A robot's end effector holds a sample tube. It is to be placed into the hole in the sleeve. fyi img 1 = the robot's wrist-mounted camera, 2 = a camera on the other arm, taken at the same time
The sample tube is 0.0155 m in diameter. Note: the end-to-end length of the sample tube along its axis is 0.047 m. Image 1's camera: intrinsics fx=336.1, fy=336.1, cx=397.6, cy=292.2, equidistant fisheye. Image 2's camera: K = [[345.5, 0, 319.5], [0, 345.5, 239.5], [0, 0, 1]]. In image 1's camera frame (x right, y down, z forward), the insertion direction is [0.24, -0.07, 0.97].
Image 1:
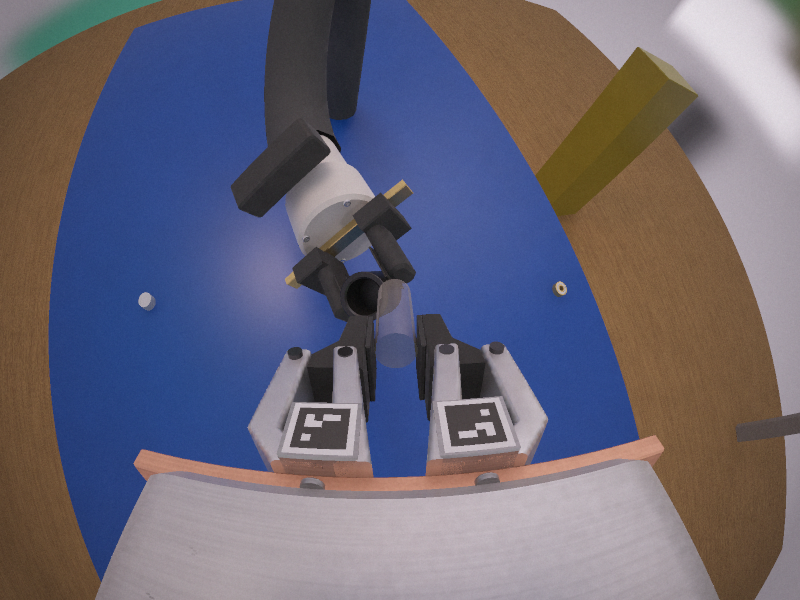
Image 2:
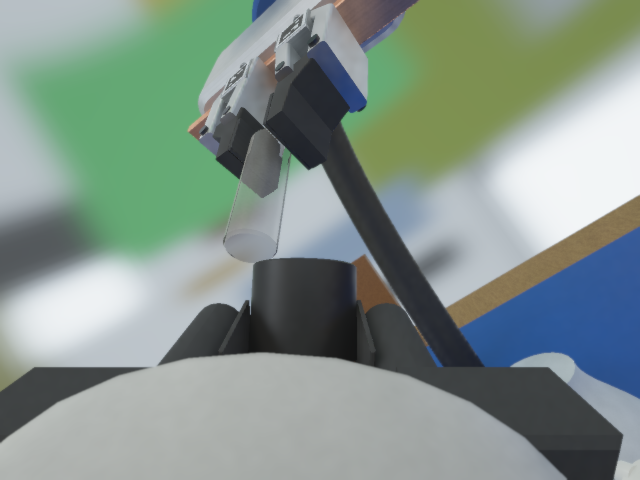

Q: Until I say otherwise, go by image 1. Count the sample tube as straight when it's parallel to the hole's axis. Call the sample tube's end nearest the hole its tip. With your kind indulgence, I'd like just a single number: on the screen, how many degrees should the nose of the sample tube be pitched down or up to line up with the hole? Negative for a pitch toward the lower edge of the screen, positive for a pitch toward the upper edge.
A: -25°
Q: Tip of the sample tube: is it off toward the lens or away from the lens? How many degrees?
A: Away from the lens, 8°
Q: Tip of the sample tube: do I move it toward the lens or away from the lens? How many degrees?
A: Toward the lens, 8°
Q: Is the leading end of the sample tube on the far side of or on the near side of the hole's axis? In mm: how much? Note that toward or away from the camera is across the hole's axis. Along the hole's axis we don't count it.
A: 18.0 mm to the near side
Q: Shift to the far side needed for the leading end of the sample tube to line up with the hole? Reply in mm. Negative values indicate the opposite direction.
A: +18.0
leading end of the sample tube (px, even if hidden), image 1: (394, 292)
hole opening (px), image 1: (363, 297)
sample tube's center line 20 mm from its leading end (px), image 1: (394, 313)
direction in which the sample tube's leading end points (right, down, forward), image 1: [-0.02, -0.44, 0.90]
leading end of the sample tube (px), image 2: (249, 249)
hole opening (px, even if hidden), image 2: (305, 266)
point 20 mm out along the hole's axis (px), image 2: (306, 191)
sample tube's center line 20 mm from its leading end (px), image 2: (260, 199)
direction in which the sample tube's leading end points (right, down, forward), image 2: [-0.04, 0.78, -0.62]
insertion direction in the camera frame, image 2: [-0.01, 0.98, -0.22]
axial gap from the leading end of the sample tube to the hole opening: 5.8 mm
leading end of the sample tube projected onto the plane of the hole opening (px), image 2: (248, 269)
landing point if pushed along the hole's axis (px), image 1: (397, 292)
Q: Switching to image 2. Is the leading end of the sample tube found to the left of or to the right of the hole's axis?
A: left
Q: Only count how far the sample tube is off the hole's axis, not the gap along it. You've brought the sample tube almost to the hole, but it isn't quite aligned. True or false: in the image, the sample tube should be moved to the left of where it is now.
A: False
